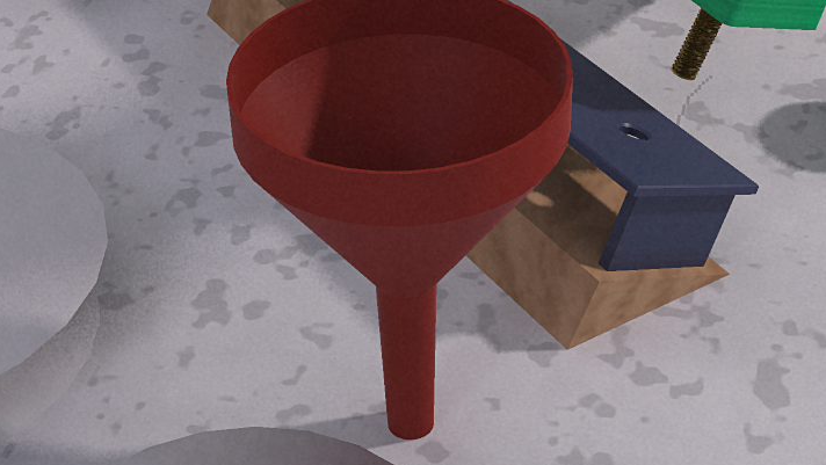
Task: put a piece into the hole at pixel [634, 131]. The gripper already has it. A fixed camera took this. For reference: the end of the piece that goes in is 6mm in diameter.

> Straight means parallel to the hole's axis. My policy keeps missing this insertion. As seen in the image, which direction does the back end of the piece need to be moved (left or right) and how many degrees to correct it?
Left, 4 degrees

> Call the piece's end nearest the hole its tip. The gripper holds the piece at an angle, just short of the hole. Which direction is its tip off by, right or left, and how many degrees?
Left, 4 degrees

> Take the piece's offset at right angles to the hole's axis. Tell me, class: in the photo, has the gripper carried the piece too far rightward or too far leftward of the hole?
It has carried it too far rightward.

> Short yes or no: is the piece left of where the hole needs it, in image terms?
No

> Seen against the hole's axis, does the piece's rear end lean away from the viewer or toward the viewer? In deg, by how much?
Toward, 2 deg

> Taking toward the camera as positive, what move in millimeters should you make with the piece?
29.8 mm
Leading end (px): [682, 74]
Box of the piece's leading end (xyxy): [670, 67, 694, 81]
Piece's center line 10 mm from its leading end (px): [702, 34]
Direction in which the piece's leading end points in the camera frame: [-0.34, 0.80, 0.50]
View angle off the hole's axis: 71 deg
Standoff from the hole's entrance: 0.60 cm
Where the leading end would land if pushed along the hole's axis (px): [672, 98]
